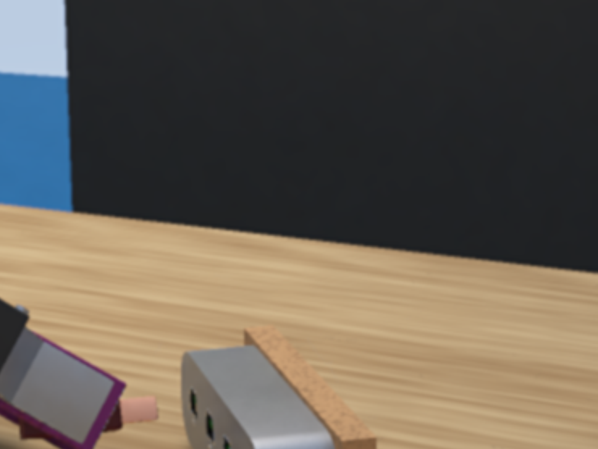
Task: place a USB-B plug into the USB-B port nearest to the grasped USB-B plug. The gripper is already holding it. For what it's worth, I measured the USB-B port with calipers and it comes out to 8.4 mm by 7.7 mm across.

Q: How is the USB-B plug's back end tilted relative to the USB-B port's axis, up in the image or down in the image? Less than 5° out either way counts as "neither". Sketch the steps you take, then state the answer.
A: Leading end at (154,408)
30 mm back along its center line: (61,417)
If it were straight, that would be at (61,417)
The difference has a component of 0.0 px down in the image
At about 3.24 px/mm, that's 0.0 / 3.24 = 0.0 mm
Its back end leans asin(0.0 / 30) = 0° that way
So: neither
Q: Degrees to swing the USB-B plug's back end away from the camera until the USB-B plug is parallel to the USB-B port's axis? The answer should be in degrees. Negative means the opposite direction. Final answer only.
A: 0
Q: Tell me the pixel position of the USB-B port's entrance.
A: (193,402)
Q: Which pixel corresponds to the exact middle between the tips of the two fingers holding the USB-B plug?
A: (102,422)
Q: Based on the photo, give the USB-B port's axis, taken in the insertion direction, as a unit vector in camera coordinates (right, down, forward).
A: [0.99, -0.07, 0.15]
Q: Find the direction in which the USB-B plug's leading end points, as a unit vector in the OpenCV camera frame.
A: [0.99, -0.07, 0.15]
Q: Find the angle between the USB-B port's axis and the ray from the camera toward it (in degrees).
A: 77
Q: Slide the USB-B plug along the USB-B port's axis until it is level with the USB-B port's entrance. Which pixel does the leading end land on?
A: (194,404)
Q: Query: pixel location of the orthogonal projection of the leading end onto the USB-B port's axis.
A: (154,406)
